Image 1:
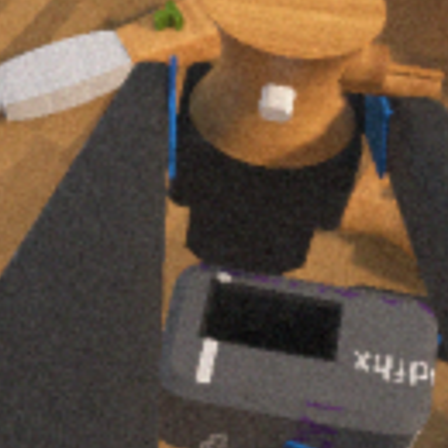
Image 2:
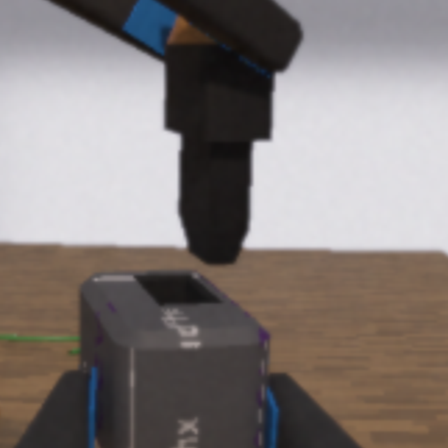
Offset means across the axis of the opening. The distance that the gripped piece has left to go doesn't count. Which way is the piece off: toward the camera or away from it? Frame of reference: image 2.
Away from the camera, 7.2 mm.
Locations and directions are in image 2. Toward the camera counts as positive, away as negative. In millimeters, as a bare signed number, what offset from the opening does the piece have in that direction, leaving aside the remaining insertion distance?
-7.2
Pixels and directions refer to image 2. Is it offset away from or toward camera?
Away
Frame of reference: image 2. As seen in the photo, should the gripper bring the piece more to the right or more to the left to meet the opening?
It should bring it more to the left.
